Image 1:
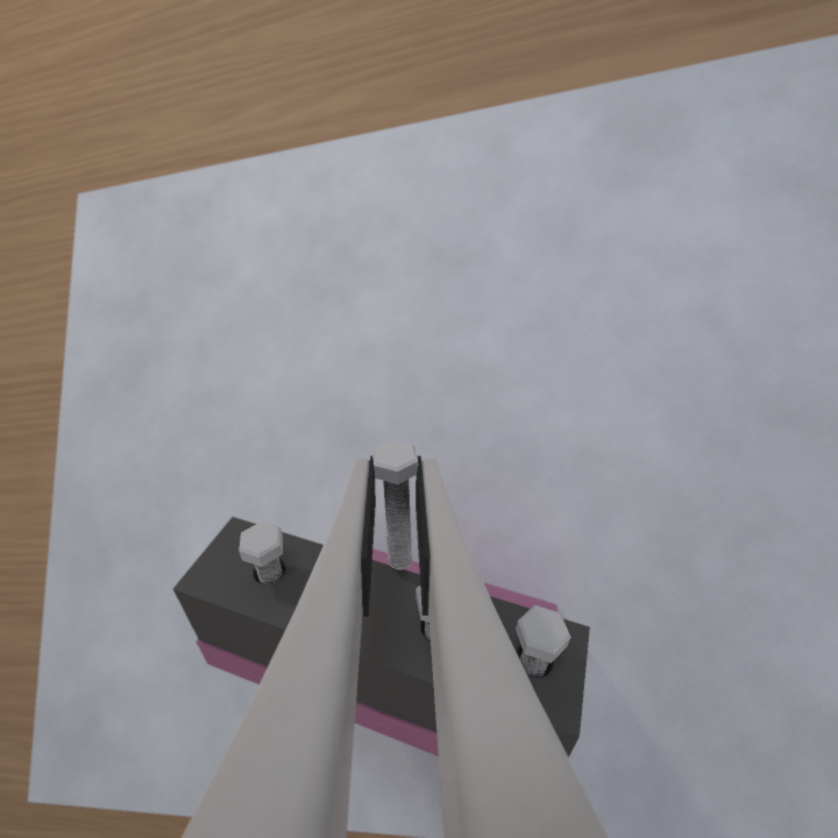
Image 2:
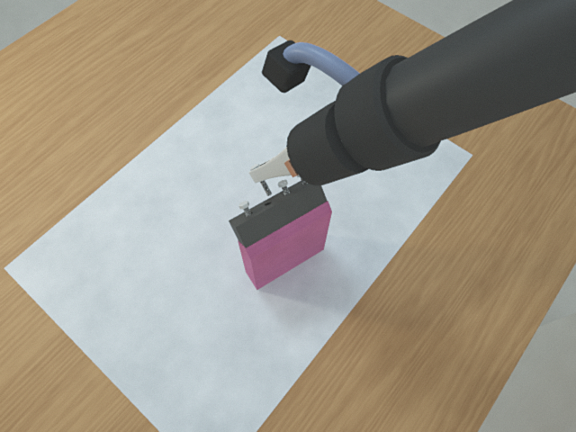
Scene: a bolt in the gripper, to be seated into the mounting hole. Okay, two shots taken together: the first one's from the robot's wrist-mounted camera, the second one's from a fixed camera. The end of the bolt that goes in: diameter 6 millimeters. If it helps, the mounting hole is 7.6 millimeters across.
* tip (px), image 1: [400, 561]
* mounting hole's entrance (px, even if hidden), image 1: [349, 597]
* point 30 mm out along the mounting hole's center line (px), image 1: [338, 515]
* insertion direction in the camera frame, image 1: [-0.01, 0.78, 0.63]
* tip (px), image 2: [269, 194]
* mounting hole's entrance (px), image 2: [267, 203]
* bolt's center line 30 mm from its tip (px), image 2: [256, 169]
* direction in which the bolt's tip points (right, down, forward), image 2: [0.44, 0.83, 0.35]
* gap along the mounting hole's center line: 2.5 mm
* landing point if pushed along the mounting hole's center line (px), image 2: [270, 196]
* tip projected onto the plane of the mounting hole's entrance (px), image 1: [400, 566]
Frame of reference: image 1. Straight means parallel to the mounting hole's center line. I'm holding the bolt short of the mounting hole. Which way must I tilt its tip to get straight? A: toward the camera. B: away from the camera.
B
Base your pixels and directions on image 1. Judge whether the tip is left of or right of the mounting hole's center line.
right
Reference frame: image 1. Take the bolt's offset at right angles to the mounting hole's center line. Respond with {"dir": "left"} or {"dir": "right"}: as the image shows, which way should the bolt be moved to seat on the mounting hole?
{"dir": "left"}
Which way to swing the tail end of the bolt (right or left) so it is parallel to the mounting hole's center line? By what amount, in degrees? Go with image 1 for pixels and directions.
right, 1 degree
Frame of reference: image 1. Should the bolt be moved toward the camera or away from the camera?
toward the camera
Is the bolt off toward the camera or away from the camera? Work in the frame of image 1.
away from the camera
